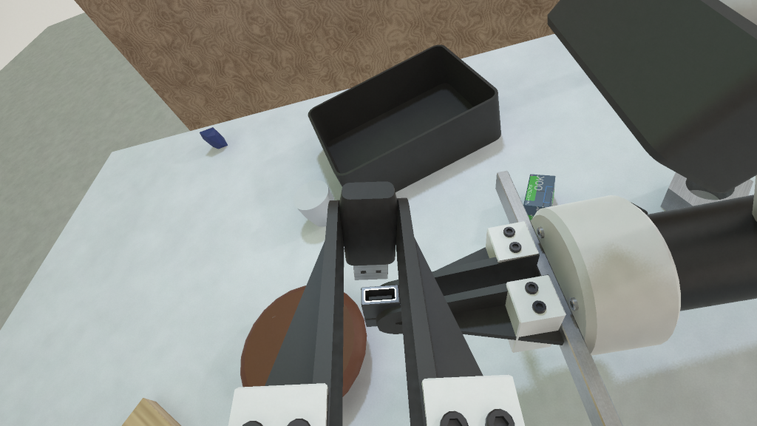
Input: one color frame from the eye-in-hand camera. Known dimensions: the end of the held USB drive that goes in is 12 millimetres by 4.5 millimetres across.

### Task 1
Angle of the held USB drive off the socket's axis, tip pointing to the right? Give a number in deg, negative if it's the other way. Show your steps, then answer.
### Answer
Tip at (371, 274)
30 mm back along its center line: (369, 224)
If it were straight, that would be at (362, 224)
The difference has a component of 6.6 px to the right
At about 3.29 px/mm, that's 6.6 / 3.29 = 2.0 mm
Its back end leans asin(2.0 / 30) = 4° that way, so its tip points to the left
Answer: -4

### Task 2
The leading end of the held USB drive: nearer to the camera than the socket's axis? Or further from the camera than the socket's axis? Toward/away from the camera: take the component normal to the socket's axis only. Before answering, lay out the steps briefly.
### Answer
Tip at (371, 274), socket at (380, 294)
Gap along the axis ≈ 23.5 mm
Pushed straight in, it lands at (375, 303)
Its miss has a component of 7.7 px nearer to the camera
Scale that way ≈ 2.21 px/mm
Offset = 7.7 / 2.21 = 3.5 mm
Answer: Nearer

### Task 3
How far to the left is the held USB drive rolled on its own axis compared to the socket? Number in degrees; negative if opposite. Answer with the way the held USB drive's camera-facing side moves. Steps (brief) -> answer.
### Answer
Across its tip, its midline runs from (354, 275) to (387, 273)
Matched to the socket, that would run from (354, 275) to (387, 273)
So it's rolled about 0°
Answer: 0

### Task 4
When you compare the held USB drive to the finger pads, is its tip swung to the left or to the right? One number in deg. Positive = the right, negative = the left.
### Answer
0
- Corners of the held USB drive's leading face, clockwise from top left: (354, 269), (387, 268), (387, 279), (354, 280)
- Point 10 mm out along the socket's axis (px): (378, 283)
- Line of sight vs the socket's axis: 27°
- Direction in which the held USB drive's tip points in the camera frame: [0.00, 0.63, 0.78]
